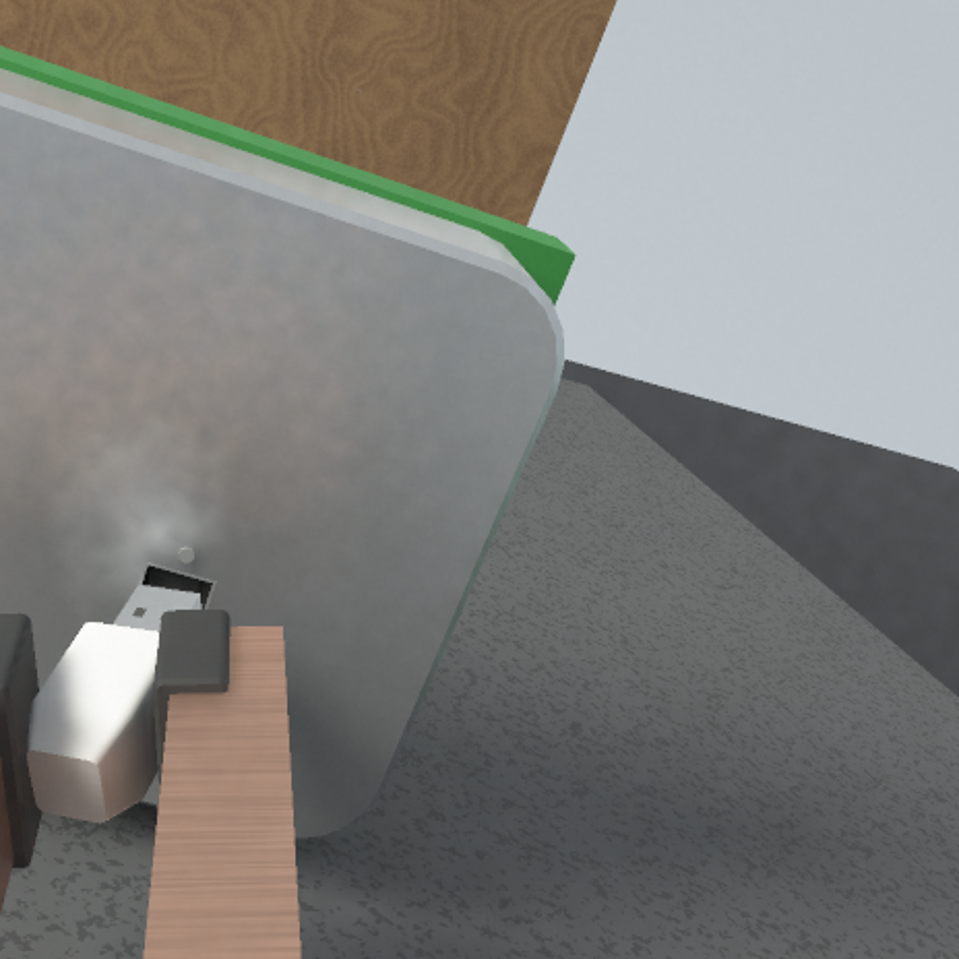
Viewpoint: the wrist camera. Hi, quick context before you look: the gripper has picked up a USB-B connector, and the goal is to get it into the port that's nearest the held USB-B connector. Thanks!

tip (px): (172, 612)
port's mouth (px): (172, 600)
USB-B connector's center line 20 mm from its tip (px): (111, 712)
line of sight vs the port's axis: 25 degrees
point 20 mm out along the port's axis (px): (163, 674)
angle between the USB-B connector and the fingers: 21 degrees
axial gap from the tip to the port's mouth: 5.8 mm
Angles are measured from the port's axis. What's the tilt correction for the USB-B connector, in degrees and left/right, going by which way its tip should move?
16° left
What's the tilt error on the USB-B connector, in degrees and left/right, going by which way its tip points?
16° right
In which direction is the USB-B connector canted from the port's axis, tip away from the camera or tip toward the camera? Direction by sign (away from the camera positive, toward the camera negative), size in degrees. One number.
-13
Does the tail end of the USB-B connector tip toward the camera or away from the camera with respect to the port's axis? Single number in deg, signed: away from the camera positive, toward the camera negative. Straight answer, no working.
13
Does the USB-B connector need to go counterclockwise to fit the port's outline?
No
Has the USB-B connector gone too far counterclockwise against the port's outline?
Yes
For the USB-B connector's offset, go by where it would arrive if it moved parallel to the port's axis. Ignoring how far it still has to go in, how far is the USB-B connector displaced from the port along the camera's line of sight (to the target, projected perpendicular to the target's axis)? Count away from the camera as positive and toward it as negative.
-1.2 mm
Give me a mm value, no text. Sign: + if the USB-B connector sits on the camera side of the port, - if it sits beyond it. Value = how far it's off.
1.2
